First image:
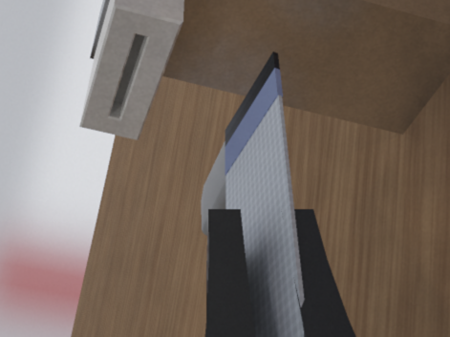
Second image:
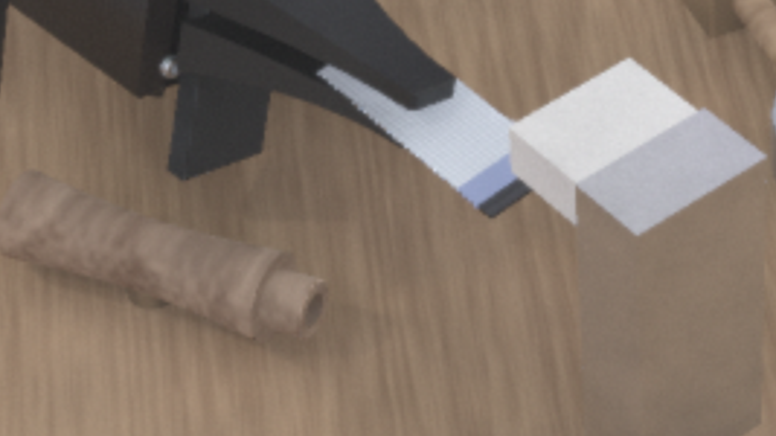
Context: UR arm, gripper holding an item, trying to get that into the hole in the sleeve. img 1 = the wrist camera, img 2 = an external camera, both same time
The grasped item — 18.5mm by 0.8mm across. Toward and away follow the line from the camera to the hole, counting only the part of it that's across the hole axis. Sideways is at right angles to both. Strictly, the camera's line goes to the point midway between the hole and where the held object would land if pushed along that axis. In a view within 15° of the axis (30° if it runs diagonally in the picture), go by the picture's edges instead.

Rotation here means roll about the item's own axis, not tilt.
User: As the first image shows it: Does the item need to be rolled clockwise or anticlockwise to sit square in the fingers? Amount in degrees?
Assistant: 21° anticlockwise
